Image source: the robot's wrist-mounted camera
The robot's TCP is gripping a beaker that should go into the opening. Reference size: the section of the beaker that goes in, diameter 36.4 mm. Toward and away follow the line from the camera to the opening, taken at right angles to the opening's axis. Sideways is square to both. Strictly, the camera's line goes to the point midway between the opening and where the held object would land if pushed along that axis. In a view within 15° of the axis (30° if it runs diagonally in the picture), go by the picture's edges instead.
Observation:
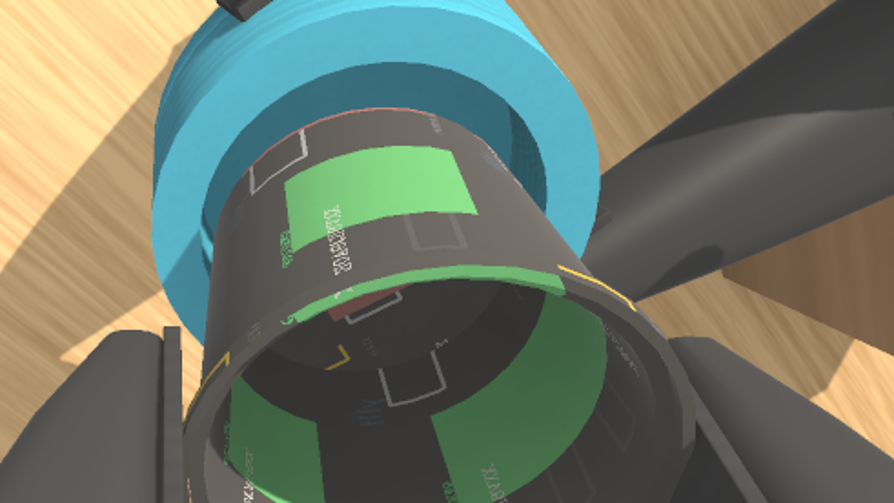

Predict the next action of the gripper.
It's lined up and straight, so slide it straight in.
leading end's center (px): (364, 252)
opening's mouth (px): (370, 229)
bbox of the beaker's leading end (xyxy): [213, 108, 521, 372]
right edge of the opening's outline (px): (545, 173)
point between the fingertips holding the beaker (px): (399, 373)
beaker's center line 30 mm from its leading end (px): (409, 415)
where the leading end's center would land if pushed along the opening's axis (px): (360, 237)
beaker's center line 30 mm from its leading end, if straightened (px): (411, 415)
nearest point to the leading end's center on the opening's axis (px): (375, 244)
